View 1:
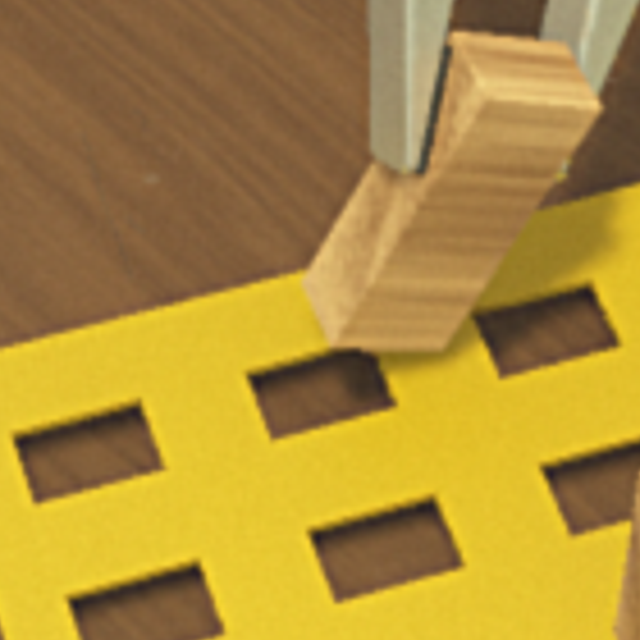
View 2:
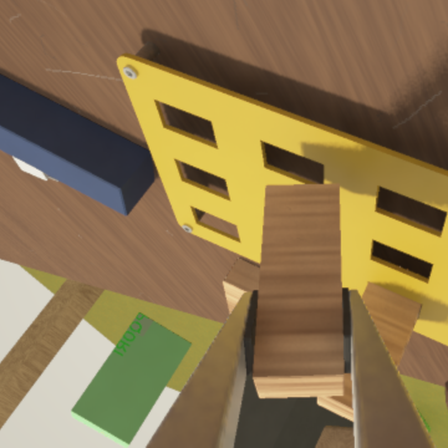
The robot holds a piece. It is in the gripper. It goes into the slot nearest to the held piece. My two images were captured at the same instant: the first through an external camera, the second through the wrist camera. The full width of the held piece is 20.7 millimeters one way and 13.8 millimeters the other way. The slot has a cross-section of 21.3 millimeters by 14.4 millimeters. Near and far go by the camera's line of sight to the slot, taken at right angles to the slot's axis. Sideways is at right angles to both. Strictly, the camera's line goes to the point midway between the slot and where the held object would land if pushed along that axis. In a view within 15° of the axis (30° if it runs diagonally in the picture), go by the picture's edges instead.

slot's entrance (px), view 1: (321,388)
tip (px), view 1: (371,318)
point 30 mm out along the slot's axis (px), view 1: (322,273)
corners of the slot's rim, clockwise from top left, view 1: (243,370), (369,337), (399,407), (271,441)
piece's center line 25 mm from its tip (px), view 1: (440,207)
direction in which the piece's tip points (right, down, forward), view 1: [-0.43, 0.64, 0.63]
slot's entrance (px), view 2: (292,166)
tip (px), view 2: (303,197)
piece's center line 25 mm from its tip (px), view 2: (302,275)
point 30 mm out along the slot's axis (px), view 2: (242,245)
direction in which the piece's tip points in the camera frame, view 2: [-0.03, -0.78, 0.63]
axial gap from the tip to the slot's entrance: 11 mm
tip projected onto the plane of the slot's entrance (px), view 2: (320,170)
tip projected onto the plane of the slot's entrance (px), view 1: (369,357)

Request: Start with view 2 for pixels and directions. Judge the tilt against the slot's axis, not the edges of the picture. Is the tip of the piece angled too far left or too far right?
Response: Too far left

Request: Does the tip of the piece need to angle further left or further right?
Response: Further right

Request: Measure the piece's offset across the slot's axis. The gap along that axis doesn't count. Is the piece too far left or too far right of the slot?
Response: right

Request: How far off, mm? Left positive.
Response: -8 mm

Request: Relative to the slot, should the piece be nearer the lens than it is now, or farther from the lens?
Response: Farther

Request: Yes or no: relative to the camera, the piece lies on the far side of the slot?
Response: No

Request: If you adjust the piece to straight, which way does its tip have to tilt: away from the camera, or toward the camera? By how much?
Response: Toward the camera, 11 degrees

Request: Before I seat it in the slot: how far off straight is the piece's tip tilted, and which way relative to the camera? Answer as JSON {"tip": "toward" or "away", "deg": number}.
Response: {"tip": "away", "deg": 11}
